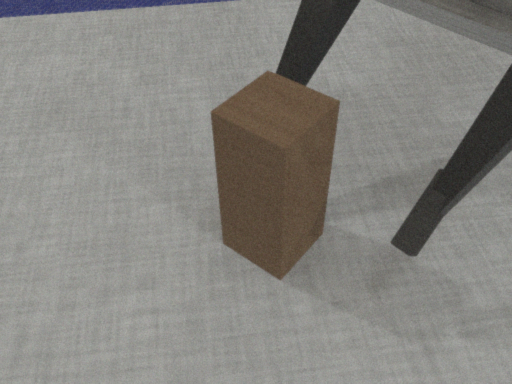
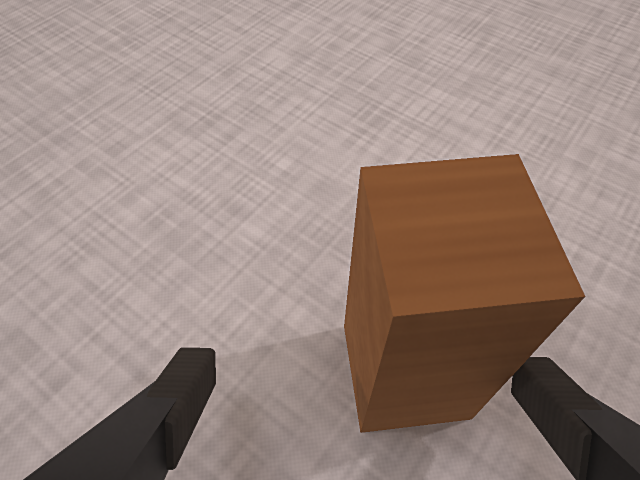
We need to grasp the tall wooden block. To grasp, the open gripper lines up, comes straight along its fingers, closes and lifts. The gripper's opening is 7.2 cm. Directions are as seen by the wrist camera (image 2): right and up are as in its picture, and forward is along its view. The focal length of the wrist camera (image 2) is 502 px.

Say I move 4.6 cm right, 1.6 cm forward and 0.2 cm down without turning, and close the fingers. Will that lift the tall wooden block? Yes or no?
No

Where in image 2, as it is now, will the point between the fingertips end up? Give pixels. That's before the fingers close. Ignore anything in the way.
[525, 362]
